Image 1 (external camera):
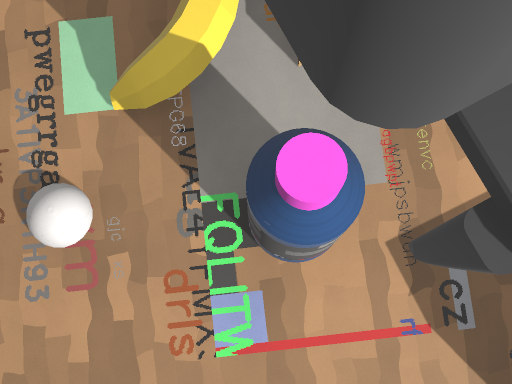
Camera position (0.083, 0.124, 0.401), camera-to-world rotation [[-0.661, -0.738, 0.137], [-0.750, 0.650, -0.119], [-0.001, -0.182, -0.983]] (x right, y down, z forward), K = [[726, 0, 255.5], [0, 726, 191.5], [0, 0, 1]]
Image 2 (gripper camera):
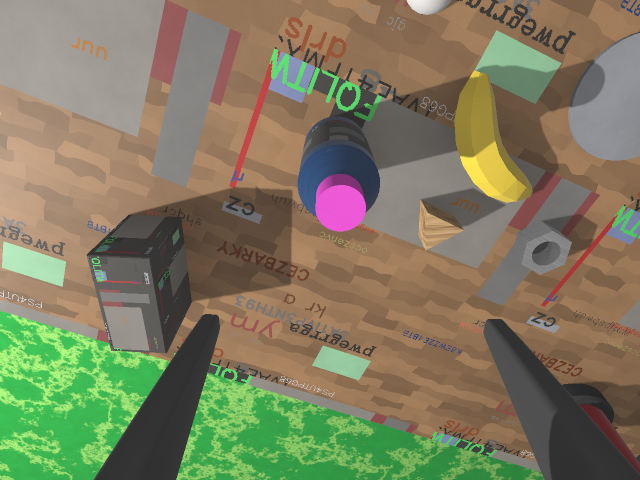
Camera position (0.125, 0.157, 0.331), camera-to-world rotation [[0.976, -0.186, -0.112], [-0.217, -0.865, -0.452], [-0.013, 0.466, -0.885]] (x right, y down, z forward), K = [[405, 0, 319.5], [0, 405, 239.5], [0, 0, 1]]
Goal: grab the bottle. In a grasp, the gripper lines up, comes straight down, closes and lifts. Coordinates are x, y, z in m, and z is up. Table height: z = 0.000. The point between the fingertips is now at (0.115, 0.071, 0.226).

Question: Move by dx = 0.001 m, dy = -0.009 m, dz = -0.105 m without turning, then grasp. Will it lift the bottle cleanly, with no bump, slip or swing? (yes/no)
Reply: yes

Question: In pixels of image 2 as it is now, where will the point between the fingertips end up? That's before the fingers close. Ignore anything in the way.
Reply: (345, 215)

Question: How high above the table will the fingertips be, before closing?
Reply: 0.121 m
